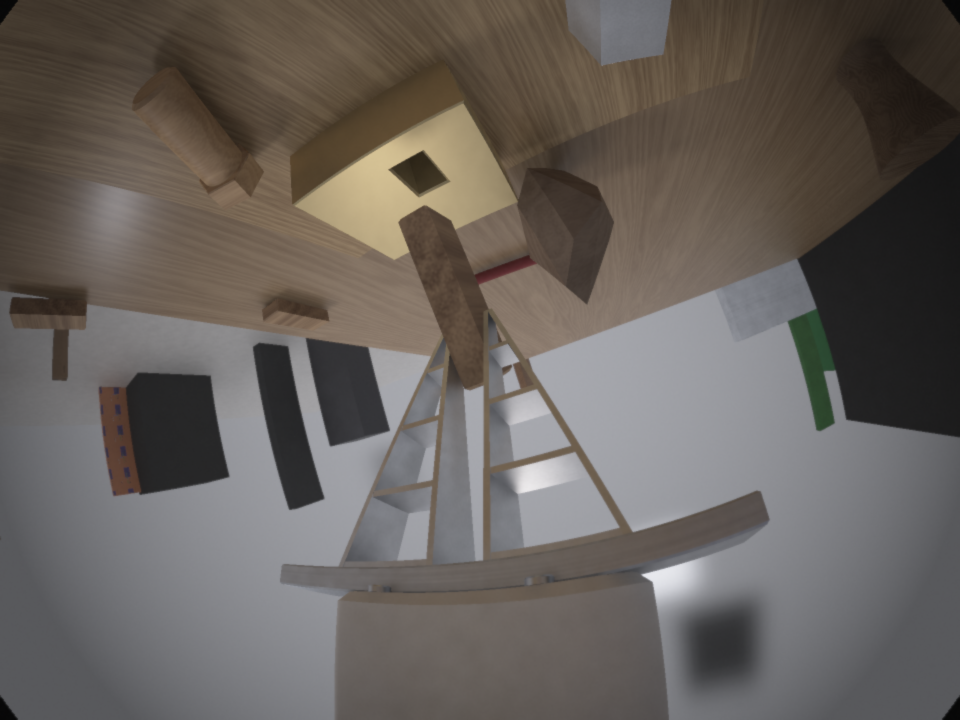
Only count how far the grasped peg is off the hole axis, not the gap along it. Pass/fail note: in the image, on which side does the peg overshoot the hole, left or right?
Left

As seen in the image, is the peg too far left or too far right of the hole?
Too far left

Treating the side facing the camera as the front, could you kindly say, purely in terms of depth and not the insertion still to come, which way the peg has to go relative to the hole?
Toward the back

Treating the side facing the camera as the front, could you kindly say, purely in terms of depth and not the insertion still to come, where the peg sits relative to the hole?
In front of it

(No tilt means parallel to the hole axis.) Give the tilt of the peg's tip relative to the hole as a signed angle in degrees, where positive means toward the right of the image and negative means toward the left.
-5°

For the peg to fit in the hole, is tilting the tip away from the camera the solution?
Yes

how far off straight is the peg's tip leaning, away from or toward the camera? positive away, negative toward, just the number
-9°
